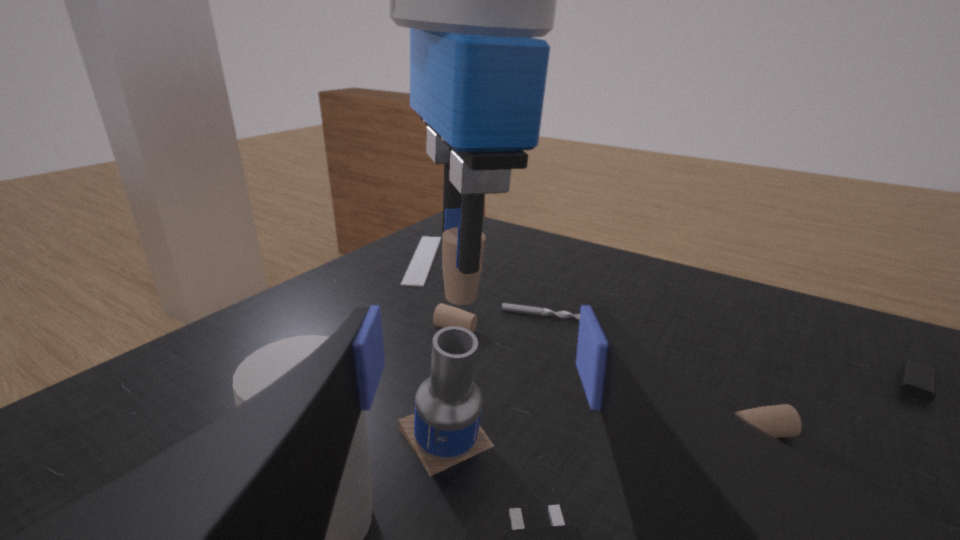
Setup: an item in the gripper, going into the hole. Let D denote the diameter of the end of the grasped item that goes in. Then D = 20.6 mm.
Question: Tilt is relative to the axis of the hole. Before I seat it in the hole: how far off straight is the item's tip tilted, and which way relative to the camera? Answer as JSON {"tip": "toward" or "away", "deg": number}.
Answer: {"tip": "toward", "deg": 6}

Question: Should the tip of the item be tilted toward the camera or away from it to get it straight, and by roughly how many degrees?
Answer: Away from the camera, 6°
